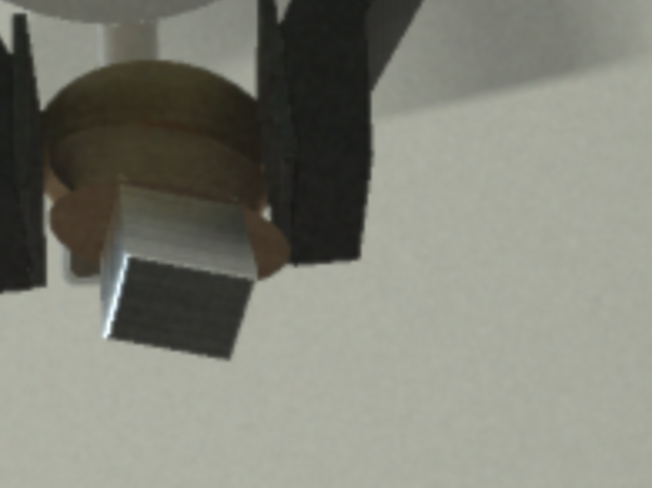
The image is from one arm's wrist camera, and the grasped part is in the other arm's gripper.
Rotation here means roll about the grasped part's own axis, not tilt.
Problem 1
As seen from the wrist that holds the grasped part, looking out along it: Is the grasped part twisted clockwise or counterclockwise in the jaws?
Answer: counterclockwise
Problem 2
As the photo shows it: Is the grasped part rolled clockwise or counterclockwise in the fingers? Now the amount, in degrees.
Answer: 18° clockwise
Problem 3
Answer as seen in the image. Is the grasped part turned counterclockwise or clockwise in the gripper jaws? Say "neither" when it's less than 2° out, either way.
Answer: clockwise
